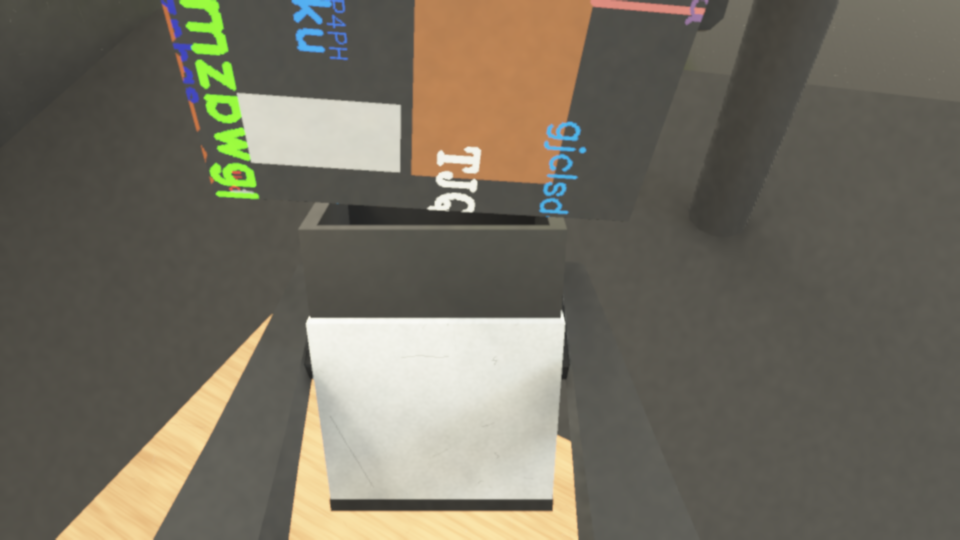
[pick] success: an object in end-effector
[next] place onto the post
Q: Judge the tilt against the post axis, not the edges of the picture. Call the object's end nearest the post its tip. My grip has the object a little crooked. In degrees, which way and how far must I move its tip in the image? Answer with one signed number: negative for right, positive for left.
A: -4°
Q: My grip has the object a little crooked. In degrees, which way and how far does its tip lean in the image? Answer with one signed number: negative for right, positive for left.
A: 4°
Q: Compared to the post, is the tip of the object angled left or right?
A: Left.
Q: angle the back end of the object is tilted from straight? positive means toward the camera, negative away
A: +21°
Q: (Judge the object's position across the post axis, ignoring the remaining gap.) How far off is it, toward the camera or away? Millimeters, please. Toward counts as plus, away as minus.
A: +23 mm
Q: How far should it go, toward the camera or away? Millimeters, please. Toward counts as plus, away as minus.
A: -23 mm
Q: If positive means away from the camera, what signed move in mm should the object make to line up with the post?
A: +23 mm
